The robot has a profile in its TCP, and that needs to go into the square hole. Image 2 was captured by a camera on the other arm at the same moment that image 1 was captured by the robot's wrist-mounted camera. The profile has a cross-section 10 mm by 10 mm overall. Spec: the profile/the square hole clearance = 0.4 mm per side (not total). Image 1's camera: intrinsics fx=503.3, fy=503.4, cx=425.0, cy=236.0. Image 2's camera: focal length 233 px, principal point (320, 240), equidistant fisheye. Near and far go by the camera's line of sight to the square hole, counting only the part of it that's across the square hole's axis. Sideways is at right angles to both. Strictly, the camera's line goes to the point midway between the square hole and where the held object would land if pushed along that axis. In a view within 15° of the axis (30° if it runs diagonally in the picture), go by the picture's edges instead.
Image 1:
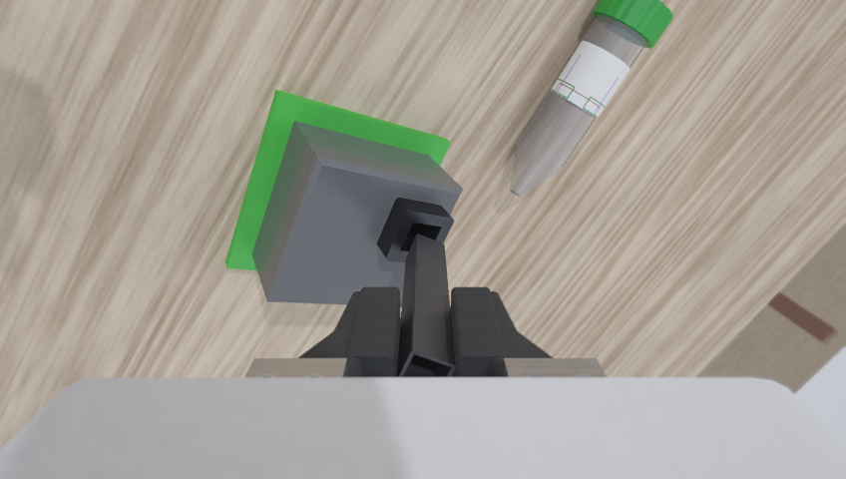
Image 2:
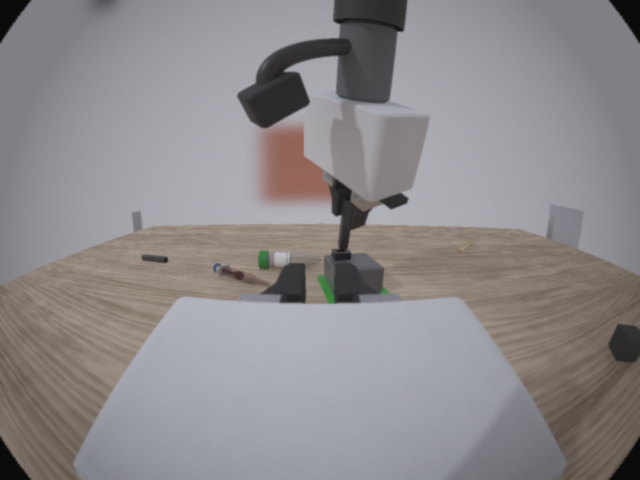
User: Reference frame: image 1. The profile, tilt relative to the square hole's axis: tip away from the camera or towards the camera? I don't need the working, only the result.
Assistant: away
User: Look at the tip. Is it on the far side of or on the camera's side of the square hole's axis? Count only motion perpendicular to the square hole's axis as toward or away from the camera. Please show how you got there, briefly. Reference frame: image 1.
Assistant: Image 1: tip at (425, 252), square hole at (420, 239)
Image 2: tip at (342, 246), square hole at (341, 250)
Let g be the gap along the axis, d the offset away from image 1's camera, and s the offset to the right in image 1
s ≈ -1.4 mm
In image 1 it looks 4.1 mm out along the axis: 0.69 g + 0.72 d = 4.1
In image 2 it looks 4.8 mm out along the axis: 0.96 g + 0.26 d + 0.1 s = 4.8
Solving: g = 4.9 mm, d = 1.0 mm
Answer: far side
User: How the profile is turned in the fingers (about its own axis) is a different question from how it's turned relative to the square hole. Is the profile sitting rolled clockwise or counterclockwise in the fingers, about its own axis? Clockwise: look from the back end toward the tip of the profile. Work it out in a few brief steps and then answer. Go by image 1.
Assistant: Across its tip, its midline runs from (410, 246) to (439, 257)
Square in the fingers, that would run from (409, 252) to (440, 252)
So it's rolled about 23° clockwise
Answer: clockwise
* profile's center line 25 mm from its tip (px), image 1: (425, 288)
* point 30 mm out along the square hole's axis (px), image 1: (464, 296)
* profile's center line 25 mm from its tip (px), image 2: (345, 229)
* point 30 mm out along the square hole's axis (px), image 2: (341, 224)
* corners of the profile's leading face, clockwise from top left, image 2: (337, 243), (345, 243), (347, 249), (339, 249)
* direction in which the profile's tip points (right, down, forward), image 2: [-0.04, 0.73, 0.68]
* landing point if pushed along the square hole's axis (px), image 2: (342, 250)
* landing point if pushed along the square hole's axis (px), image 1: (418, 243)
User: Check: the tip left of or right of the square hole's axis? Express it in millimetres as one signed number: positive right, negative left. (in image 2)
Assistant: 1.6
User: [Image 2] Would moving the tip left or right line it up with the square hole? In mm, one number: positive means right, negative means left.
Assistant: -1.6
